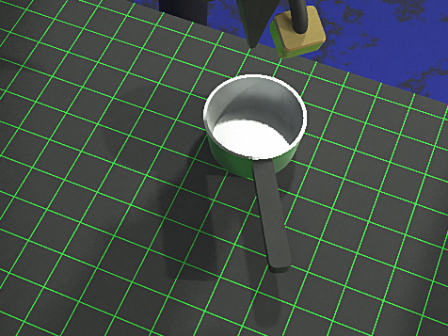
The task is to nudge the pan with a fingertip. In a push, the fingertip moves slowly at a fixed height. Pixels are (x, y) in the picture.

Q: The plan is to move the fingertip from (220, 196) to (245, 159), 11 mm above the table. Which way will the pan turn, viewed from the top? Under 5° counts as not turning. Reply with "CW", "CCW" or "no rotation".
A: no rotation
